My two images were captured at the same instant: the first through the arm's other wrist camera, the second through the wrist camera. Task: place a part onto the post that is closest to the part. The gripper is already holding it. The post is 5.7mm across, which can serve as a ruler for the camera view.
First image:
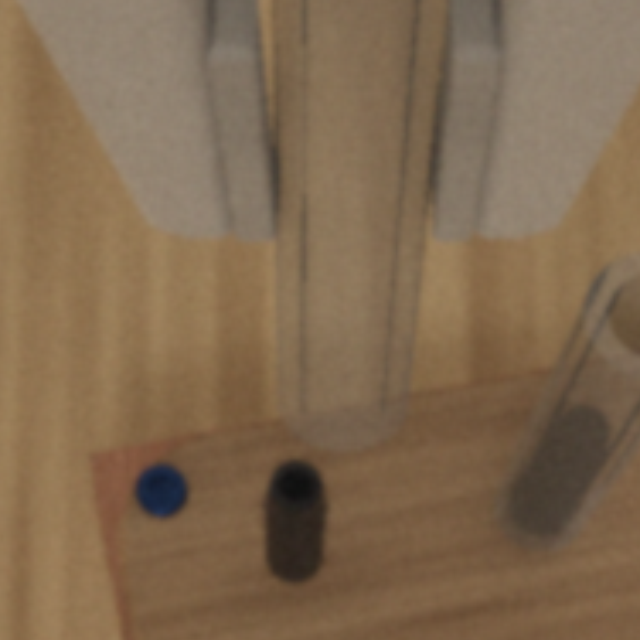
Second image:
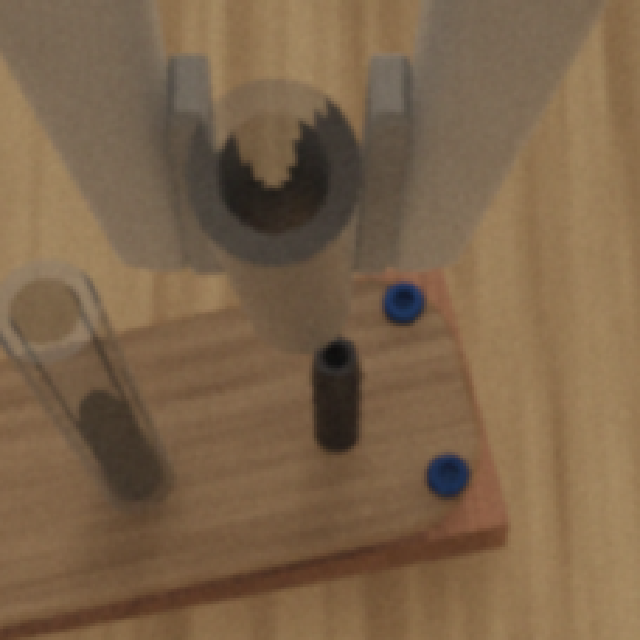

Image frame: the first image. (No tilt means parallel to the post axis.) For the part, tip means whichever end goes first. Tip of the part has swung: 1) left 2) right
2

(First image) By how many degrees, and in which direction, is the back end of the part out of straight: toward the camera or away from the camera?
19°, away from the camera

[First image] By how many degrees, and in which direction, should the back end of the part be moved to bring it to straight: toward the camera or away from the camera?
19°, toward the camera

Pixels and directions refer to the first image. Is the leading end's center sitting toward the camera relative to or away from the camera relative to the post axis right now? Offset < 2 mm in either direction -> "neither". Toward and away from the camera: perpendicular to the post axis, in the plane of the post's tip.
neither

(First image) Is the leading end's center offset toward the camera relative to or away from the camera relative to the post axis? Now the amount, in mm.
Away, 1.5 mm

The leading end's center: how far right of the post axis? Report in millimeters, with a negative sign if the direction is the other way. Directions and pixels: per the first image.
+3.1

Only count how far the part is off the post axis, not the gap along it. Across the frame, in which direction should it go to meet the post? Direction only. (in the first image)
left

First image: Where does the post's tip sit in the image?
[296, 485]

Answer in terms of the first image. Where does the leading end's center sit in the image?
[342, 404]

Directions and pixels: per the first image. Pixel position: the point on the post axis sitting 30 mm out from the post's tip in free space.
[300, 314]

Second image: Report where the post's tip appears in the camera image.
[335, 355]

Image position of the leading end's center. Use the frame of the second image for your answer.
[298, 300]

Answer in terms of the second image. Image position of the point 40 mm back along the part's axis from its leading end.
[274, 175]

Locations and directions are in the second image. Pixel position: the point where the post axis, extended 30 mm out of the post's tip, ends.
[331, 174]

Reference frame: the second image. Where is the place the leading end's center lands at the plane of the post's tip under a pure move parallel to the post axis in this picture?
[304, 368]

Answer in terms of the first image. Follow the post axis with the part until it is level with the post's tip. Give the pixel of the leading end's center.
[335, 471]

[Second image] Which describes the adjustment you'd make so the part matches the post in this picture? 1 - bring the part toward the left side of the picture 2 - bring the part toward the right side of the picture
2

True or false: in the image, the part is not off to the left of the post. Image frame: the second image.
False

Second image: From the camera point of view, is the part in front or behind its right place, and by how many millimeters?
In front, 1.1 mm

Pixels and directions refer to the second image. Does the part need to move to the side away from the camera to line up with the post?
Yes
